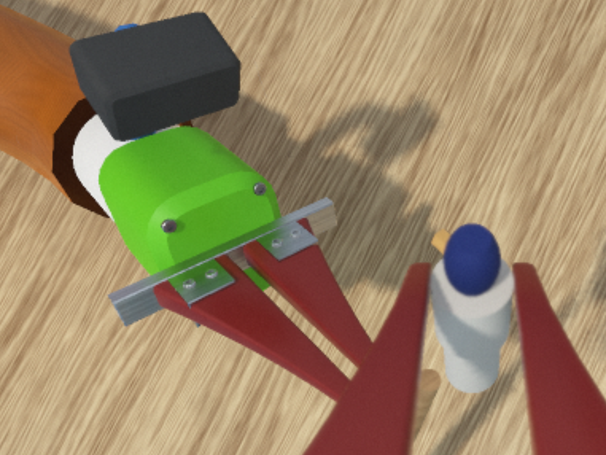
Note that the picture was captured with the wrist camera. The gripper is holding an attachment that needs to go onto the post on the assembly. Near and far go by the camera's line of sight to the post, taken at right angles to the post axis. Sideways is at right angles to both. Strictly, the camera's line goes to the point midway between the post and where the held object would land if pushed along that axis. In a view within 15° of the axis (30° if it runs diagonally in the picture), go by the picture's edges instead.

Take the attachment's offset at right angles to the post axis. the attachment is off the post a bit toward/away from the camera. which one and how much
away, 6 mm

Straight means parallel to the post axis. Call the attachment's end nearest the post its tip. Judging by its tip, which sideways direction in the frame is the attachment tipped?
Right

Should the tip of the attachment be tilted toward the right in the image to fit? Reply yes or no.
no

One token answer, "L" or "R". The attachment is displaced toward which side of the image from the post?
R

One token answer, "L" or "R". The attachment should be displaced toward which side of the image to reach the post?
L

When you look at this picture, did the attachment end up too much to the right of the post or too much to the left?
right

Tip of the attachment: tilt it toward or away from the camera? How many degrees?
Toward, 5.7°

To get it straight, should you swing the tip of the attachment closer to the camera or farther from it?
closer
